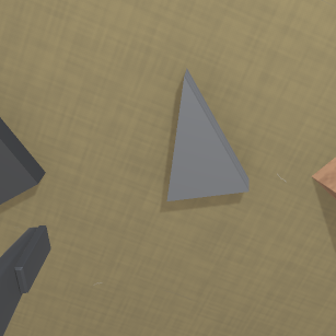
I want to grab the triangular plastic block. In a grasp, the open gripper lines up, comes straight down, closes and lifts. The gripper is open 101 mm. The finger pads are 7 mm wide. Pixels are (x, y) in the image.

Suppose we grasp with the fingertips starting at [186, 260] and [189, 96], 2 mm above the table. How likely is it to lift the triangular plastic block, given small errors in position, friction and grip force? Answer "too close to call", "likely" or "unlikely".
unlikely
